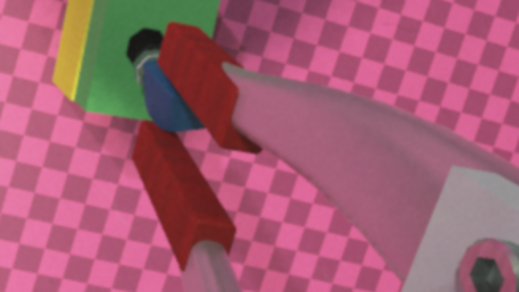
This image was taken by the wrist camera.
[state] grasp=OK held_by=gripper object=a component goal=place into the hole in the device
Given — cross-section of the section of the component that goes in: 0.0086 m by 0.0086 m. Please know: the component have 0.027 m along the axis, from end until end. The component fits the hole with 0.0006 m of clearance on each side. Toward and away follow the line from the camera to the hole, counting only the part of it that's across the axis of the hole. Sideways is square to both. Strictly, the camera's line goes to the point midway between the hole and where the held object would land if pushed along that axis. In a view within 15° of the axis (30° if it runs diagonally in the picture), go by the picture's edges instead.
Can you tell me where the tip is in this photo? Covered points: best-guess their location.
x=151, y=67
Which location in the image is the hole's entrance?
x=147, y=49
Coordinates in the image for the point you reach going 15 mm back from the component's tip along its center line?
x=170, y=90
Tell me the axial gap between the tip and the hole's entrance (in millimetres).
6.3
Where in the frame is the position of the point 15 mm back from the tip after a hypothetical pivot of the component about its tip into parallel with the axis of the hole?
x=177, y=81
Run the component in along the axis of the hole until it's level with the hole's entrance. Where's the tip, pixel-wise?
x=141, y=61
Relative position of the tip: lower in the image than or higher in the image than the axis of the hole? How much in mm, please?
3.3 mm lower
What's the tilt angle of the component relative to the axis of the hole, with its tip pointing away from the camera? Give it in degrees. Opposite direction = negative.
1.7
